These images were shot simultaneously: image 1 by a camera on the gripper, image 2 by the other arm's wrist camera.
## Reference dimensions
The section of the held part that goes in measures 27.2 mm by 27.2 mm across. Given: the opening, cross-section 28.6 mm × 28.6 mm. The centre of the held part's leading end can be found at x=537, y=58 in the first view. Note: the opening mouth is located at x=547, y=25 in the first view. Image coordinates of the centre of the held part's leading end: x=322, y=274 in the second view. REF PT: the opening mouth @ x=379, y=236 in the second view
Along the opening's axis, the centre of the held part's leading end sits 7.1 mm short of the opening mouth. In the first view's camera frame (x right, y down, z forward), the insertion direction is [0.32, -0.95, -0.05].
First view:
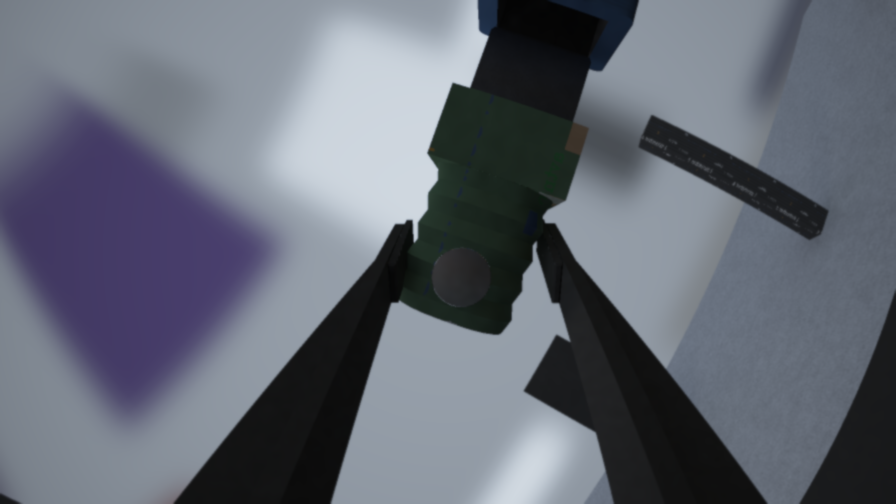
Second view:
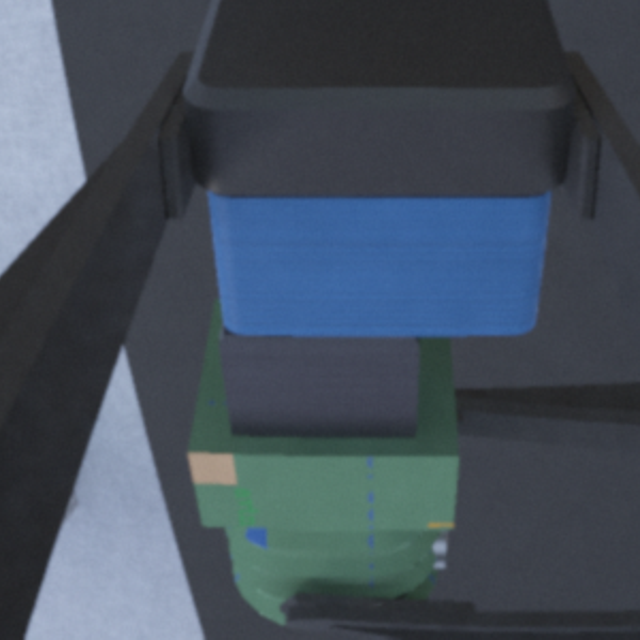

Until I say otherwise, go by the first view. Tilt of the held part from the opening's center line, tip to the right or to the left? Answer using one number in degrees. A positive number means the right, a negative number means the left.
0
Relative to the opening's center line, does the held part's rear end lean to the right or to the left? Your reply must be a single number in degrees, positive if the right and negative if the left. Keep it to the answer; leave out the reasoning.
0
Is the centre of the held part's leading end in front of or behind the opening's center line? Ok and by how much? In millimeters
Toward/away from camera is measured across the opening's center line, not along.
behind, 8.2 mm
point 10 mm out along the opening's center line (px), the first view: x=536, y=56
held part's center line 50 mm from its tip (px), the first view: x=481, y=224
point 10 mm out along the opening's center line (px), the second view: x=379, y=290
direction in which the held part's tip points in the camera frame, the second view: [0.00, -0.86, -0.52]
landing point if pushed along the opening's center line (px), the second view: x=320, y=235
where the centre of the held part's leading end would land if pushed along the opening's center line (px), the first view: x=544, y=37
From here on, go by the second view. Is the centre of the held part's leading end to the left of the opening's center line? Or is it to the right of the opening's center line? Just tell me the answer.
left
